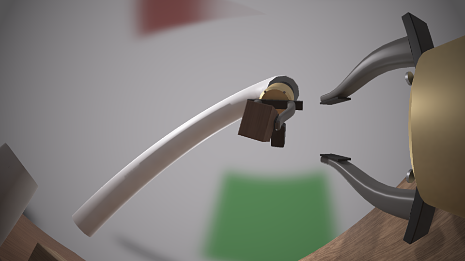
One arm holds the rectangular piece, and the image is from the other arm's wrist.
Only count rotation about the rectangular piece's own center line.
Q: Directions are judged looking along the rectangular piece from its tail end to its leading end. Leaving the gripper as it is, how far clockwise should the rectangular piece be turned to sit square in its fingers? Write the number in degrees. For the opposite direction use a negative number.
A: 11
